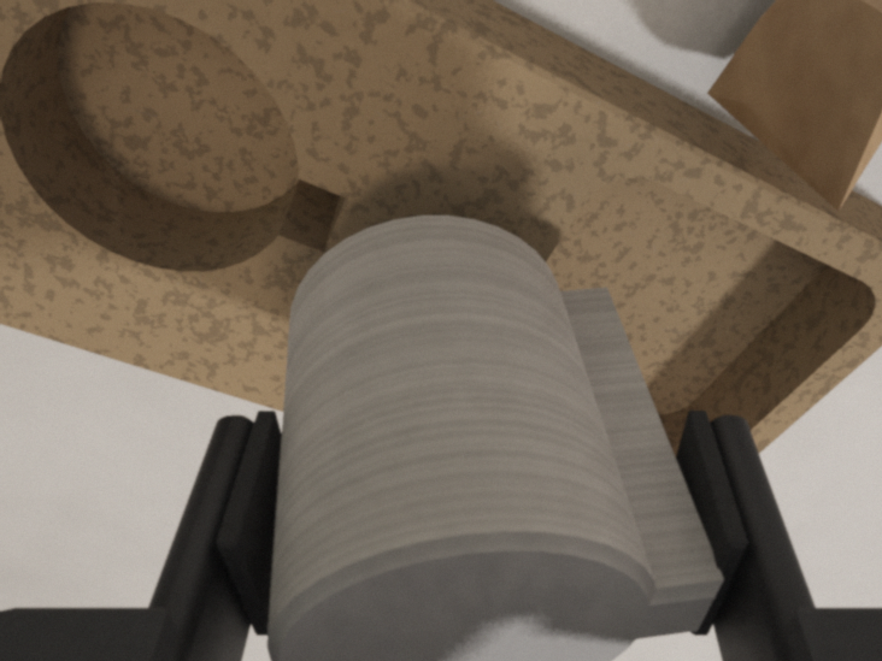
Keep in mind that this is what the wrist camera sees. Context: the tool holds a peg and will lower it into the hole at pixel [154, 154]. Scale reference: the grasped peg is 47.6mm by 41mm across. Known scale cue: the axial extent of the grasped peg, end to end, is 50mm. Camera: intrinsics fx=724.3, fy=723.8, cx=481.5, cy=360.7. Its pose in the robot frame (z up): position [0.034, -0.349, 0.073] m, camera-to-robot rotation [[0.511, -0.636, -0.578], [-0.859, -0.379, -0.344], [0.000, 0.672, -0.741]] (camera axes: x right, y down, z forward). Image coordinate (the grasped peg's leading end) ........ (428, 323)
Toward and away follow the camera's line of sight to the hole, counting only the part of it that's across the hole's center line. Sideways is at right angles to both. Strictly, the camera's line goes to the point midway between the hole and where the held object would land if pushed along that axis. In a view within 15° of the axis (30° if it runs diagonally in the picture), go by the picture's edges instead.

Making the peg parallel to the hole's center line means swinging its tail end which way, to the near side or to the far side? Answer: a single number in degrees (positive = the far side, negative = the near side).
0
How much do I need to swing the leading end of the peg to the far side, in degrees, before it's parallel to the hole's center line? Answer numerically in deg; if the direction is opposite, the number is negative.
0
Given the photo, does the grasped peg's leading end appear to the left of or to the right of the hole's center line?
right
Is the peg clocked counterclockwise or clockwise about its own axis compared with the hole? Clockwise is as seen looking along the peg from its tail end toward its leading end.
counterclockwise
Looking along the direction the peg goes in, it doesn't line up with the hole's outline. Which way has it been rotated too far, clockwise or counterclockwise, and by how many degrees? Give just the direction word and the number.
counterclockwise 26
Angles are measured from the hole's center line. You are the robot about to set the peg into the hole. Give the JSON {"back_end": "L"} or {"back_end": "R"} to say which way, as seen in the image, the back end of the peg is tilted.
{"back_end": "R"}
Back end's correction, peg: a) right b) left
b
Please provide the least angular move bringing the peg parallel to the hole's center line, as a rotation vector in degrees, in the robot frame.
[-9, -1, 0]
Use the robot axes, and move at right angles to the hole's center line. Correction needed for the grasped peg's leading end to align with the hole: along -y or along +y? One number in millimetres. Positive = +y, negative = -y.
44.9
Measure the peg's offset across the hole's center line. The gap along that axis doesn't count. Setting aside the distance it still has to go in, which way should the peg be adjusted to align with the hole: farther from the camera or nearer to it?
Nearer
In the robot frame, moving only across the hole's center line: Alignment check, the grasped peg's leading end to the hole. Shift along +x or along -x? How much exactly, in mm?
-x, 1.3 mm
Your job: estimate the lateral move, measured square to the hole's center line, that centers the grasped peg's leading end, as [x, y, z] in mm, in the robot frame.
[-1.3, 44.9, 0.0]
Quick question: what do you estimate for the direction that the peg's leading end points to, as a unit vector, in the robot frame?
[-0.01, 0.15, -0.99]
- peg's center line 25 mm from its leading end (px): (444, 454)
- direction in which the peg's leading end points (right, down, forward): [-0.14, -0.71, 0.69]
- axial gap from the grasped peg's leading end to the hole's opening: 12.1 mm
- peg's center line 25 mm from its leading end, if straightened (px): (417, 448)
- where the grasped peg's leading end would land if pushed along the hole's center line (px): (432, 277)
